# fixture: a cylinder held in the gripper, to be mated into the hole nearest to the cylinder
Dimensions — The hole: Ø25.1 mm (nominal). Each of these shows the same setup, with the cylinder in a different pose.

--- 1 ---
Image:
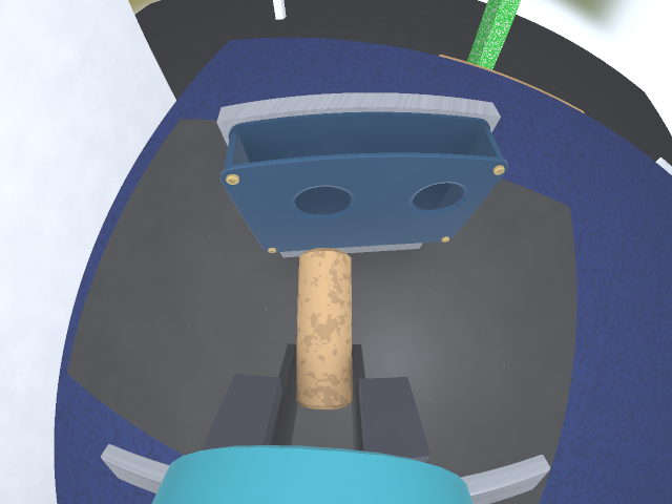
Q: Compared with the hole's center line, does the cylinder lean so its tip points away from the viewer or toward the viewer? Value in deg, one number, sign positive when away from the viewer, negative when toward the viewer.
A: -2
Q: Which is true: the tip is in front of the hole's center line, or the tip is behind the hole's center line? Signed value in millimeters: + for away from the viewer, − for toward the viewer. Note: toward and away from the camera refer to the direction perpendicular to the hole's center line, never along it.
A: -3.0
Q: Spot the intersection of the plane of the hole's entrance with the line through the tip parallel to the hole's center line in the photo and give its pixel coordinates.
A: (322, 200)

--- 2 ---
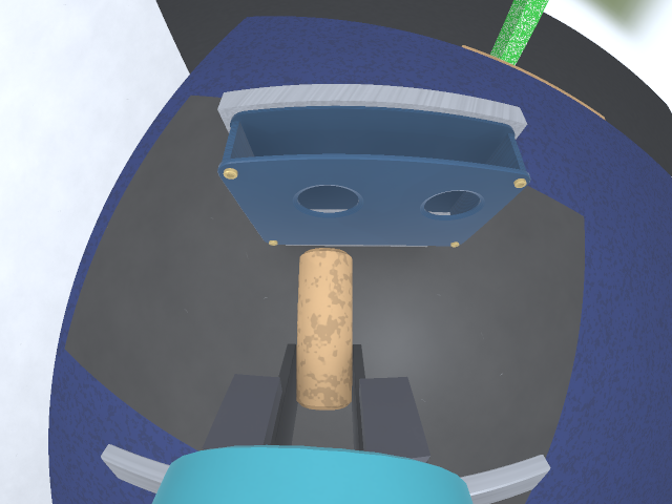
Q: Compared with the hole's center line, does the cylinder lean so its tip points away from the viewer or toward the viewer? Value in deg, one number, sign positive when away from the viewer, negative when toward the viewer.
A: 0
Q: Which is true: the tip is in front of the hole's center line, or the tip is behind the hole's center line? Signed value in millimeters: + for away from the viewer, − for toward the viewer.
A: 2.1
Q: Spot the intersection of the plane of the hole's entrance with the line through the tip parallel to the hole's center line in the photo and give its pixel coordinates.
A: (327, 205)

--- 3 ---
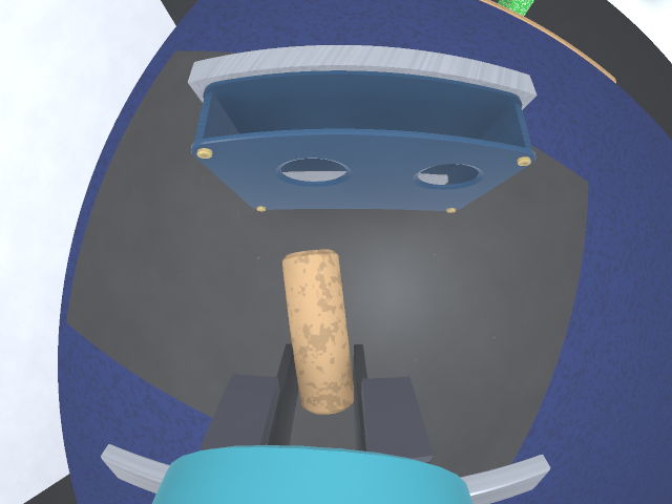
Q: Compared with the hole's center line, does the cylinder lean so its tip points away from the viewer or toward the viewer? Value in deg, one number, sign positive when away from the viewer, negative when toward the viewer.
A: 1
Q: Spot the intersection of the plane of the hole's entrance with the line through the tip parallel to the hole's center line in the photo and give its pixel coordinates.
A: (311, 174)

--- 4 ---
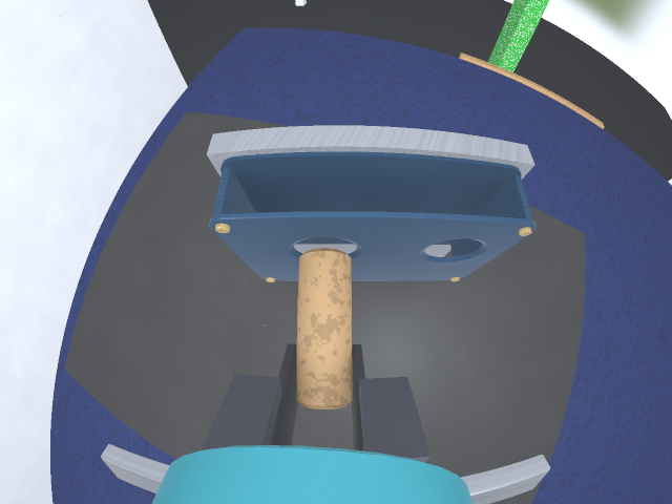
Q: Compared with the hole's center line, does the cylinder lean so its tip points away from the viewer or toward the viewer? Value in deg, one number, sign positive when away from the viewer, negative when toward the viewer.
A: 0
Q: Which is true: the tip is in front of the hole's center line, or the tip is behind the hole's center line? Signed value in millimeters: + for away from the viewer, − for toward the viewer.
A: 0.0
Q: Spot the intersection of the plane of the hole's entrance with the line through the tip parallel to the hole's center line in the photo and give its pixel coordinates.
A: (325, 251)
